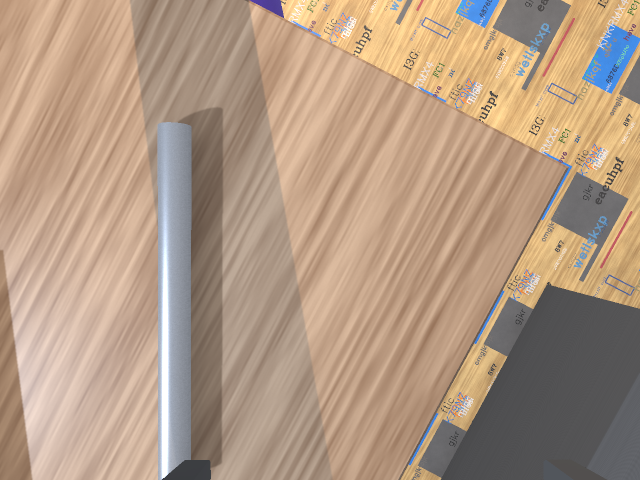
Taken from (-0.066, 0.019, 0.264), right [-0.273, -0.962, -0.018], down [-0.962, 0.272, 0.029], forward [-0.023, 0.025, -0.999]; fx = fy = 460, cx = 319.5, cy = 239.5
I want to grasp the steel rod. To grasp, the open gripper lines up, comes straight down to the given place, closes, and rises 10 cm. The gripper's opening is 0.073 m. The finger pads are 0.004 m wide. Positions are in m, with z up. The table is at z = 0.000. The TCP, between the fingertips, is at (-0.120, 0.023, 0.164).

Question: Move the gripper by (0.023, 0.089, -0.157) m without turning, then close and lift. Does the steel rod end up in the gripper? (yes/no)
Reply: yes
